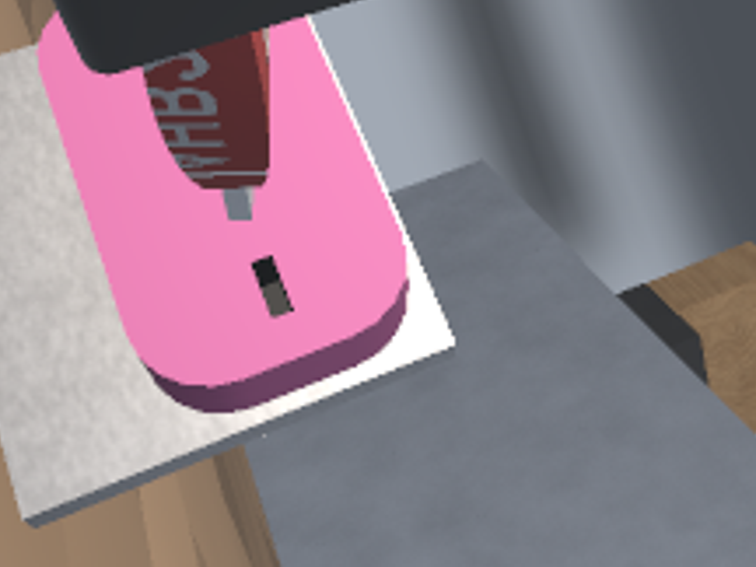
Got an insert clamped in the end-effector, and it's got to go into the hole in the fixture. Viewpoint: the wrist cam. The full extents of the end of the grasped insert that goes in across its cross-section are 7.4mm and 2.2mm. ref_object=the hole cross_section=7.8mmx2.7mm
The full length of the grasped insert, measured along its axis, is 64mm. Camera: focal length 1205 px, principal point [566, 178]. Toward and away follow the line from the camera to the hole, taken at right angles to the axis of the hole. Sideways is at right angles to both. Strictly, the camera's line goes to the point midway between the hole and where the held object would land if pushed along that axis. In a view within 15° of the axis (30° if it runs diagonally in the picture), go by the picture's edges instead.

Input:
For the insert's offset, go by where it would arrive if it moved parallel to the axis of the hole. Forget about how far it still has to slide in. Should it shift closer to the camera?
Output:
No
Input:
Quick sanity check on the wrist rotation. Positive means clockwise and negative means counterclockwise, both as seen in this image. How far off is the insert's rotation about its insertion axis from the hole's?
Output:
19°
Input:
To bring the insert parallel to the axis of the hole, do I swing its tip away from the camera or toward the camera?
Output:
Toward
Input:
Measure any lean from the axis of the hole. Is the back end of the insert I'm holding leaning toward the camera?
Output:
Yes.
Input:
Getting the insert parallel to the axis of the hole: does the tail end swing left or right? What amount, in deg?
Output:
2 deg left
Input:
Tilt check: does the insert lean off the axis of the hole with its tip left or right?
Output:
Left
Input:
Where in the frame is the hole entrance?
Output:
[271, 286]
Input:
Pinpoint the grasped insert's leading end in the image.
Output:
[241, 187]
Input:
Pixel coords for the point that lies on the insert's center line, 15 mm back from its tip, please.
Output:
[226, 114]
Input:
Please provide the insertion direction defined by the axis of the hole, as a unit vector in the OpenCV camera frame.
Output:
[-0.10, 0.46, 0.88]
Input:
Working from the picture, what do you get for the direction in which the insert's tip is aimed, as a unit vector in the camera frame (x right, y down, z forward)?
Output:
[-0.15, 0.43, 0.89]
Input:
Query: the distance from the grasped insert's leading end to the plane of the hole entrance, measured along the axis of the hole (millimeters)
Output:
29.1
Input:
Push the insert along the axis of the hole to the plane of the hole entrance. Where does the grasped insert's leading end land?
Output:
[275, 298]
